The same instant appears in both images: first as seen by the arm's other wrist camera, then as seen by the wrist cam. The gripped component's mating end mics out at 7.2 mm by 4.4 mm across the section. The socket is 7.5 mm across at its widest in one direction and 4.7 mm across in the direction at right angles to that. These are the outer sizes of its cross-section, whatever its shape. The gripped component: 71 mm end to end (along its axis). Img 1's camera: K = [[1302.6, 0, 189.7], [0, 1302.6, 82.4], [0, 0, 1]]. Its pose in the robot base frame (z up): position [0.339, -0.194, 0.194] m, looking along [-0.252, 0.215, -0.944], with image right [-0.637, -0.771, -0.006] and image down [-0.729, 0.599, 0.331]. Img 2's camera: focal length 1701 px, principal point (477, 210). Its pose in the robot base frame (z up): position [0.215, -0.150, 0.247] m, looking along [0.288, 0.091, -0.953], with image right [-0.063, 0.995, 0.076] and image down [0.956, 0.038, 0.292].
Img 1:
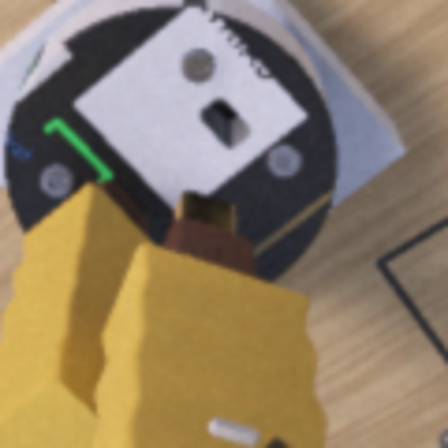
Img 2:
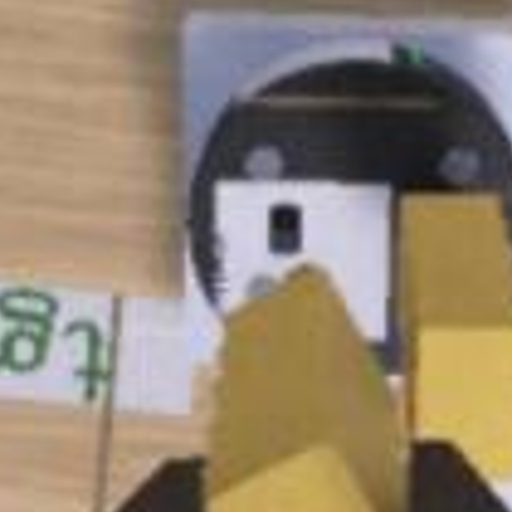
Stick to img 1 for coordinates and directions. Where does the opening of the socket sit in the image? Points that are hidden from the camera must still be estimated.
(225, 123)

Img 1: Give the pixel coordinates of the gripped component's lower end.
(204, 210)

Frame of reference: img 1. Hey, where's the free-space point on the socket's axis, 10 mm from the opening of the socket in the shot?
(226, 150)

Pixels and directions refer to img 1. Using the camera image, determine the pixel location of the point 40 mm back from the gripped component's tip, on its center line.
(206, 404)

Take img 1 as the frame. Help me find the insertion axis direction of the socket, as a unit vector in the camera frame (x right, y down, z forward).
[0.01, -0.33, 0.94]

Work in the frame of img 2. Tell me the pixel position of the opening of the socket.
(285, 229)

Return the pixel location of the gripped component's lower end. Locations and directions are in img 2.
(309, 290)

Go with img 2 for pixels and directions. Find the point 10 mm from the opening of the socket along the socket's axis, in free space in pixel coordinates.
(282, 252)

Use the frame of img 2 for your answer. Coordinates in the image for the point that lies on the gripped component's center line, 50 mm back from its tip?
(313, 454)

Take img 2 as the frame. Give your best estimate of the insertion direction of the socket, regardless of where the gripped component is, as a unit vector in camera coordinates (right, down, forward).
[-0.08, -0.29, 0.95]

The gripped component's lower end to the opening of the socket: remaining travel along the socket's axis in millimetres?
23.8 mm

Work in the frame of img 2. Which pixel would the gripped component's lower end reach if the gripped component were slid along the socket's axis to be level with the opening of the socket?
(312, 231)

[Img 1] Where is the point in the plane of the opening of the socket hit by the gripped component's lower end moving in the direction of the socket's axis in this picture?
(204, 138)

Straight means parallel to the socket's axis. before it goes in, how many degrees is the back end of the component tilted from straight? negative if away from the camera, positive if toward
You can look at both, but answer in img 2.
+2°

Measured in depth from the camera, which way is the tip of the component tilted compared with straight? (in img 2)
Away from the camera

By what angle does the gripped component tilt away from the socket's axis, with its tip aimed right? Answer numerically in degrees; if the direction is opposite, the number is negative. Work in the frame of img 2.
-1

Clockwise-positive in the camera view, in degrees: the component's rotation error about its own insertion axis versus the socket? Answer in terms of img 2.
-29°

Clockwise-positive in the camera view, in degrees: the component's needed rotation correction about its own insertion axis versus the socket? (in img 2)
29°

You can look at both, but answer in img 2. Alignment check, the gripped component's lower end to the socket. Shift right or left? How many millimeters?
left, 3.7 mm

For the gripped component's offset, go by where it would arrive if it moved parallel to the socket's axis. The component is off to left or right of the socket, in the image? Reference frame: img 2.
Right
